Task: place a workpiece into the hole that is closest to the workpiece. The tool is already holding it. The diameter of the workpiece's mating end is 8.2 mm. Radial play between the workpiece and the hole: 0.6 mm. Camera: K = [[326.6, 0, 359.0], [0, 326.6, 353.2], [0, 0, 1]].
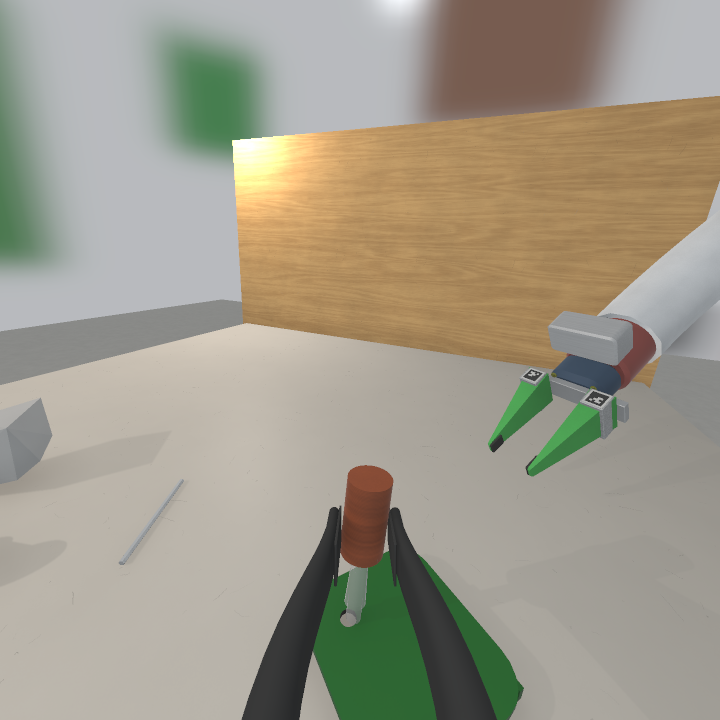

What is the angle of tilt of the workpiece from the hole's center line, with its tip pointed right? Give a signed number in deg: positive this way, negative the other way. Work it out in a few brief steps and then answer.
Tip at (353, 617)
50 mm back along its center line: (362, 539)
If it were straight, that would be at (357, 546)
The difference has a component of 5.2 px right
At about 1.95 px/mm, that's 5.2 / 1.95 = 2.7 mm
Its top leans asin(2.7 / 50) = 3° that way, so its tip points left
=> -3
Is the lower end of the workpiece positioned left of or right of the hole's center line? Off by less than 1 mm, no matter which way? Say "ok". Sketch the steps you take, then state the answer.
Tip at (353, 617), hole at (348, 617)
Gap along the axis ≈ 0.6 mm
Pushed straight in, it lands at (353, 617)
Its miss has a component of 4.7 px right
Scale that way ≈ 1.81 px/mm
Offset = 4.7 / 1.81 = 2.6 mm
=> Right
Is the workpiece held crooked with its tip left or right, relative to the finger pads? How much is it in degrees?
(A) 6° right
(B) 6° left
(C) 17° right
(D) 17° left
B
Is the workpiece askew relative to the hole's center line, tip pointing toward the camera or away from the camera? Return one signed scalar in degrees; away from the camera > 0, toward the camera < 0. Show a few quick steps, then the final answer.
If it were straight, the workpiece would be seen about 34° from end-on
It's seen about 40° from end-on
Its top leans 40 - 34 = 6° away from the camera, so its tip points toward the camera
=> -6
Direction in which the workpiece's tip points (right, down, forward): [-0.10, 0.97, 0.20]
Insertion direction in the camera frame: [-0.05, 0.95, 0.29]
